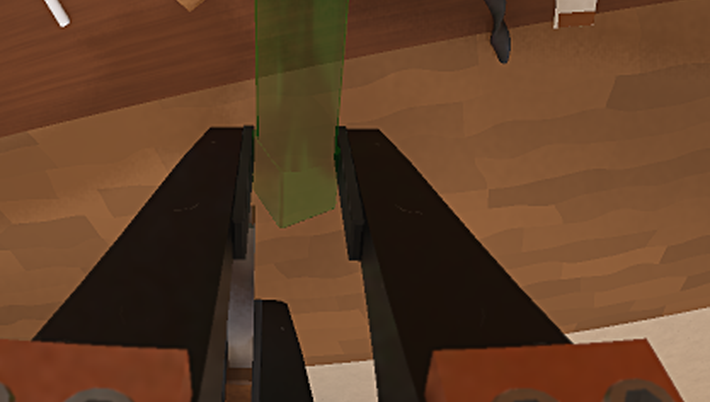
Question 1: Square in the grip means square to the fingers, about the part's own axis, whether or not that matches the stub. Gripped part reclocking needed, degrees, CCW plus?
-28°

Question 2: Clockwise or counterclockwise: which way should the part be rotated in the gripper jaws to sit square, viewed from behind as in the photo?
Clockwise

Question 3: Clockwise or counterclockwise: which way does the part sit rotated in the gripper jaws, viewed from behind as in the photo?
Counterclockwise

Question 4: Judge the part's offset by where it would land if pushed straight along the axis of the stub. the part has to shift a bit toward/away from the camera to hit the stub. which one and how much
away, 2 mm

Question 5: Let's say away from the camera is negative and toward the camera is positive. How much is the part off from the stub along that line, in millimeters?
+2 mm

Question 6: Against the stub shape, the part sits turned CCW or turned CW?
CCW

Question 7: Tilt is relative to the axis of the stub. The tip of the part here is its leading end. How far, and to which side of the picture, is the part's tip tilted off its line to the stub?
2° to the right

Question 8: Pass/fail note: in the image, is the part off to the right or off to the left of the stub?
Off to the right

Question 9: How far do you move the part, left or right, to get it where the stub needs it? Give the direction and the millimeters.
9 mm left

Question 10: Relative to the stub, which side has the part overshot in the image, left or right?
Right
